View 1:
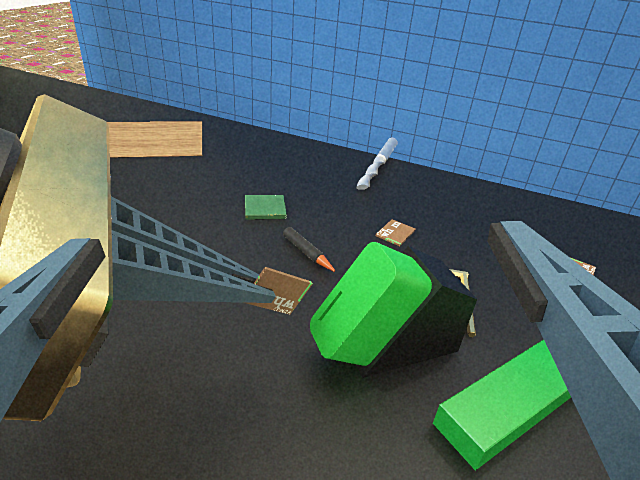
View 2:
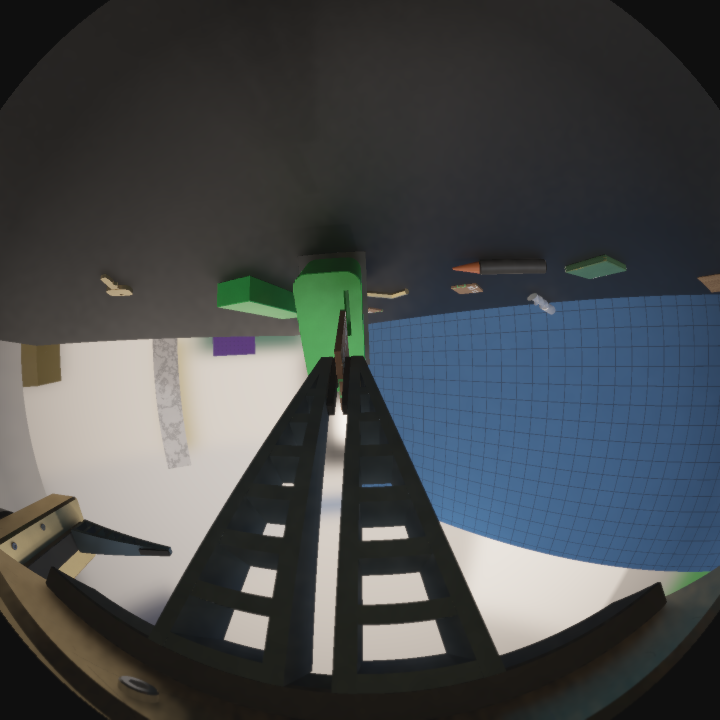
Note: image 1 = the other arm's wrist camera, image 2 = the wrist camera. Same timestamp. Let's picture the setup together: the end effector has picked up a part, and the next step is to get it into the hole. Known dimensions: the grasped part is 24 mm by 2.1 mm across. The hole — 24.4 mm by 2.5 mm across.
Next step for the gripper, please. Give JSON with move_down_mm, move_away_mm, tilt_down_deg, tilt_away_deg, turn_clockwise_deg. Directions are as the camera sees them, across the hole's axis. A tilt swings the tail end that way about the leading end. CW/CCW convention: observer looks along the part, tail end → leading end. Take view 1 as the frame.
{"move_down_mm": -0.1, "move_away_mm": 0.1, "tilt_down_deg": 0, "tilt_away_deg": 0, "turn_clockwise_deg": 0}
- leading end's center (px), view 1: [300, 298]
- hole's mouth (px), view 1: [330, 306]
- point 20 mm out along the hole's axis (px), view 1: [304, 299]
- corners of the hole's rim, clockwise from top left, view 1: [340, 290], [342, 293], [319, 322], [318, 319]
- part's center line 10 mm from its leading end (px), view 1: [286, 294]
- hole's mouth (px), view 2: [347, 313]
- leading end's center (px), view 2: [345, 335]
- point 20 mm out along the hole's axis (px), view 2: [345, 332]
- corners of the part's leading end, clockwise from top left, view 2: [340, 309], [345, 308], [349, 359], [344, 359]
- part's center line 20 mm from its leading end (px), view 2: [342, 362]
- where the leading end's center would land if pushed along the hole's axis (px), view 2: [347, 313]
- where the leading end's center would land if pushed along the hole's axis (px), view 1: [330, 306]
